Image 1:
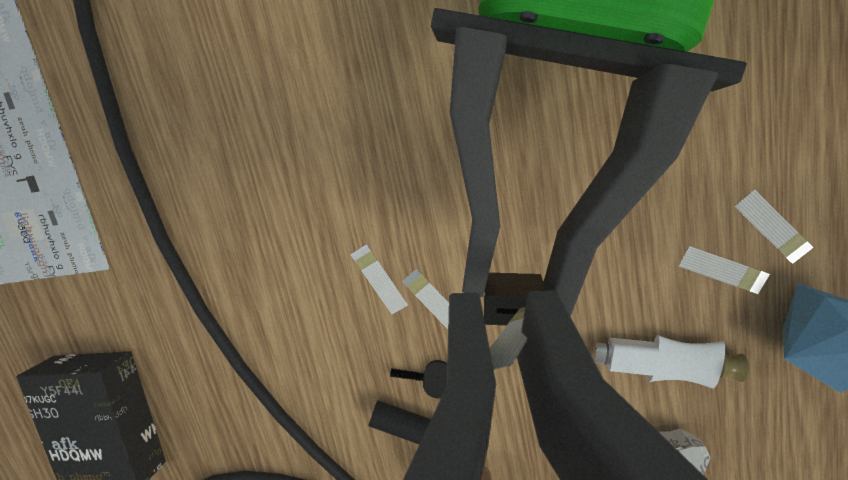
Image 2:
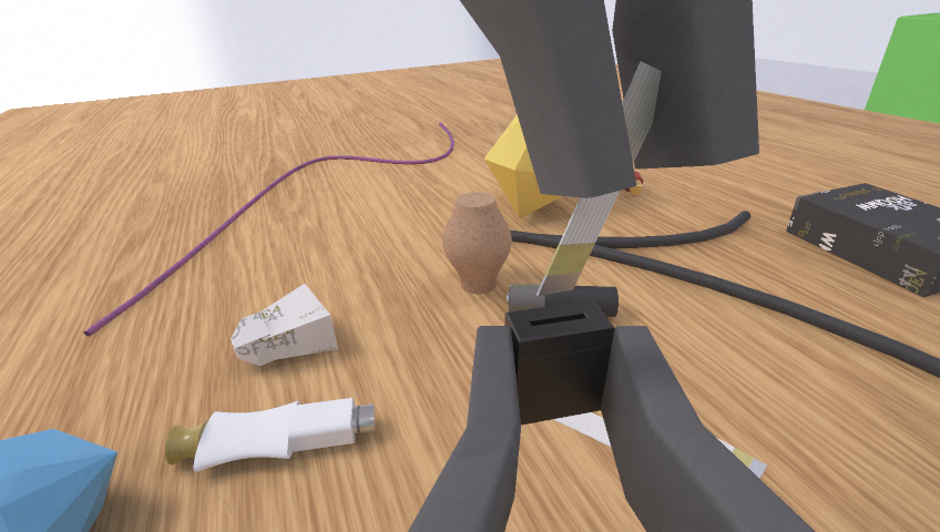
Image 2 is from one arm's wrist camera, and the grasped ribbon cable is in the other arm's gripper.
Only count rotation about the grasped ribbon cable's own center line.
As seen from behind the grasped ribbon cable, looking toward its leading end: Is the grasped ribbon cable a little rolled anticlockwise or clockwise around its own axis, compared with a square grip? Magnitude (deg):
28° anticlockwise
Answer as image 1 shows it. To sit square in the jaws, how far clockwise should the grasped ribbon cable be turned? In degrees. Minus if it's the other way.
28
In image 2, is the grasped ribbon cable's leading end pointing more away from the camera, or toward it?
away
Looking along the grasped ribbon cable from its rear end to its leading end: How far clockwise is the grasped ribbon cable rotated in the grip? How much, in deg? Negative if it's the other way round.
-28
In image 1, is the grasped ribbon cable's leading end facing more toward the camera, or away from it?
away
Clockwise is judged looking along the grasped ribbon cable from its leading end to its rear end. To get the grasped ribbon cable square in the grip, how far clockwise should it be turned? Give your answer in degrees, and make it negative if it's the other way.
-28
